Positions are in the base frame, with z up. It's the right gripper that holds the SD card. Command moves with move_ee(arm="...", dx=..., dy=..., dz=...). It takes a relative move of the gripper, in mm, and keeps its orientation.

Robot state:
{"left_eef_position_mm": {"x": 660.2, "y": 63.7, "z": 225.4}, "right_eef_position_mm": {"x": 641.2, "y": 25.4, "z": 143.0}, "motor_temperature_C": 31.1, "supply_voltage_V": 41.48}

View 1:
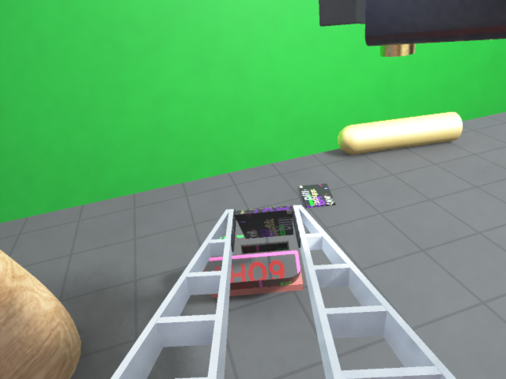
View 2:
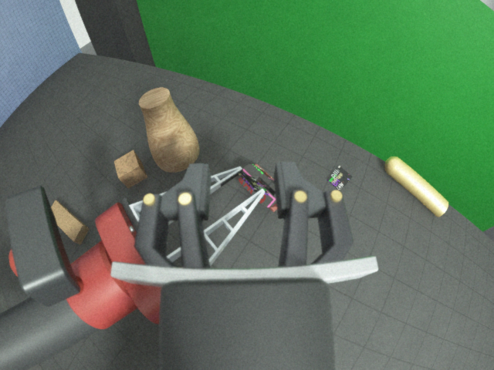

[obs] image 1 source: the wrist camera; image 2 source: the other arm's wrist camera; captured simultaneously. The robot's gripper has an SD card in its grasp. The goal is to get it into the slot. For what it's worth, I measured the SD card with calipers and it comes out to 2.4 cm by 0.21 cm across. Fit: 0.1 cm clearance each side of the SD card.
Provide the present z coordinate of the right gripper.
143.0 mm
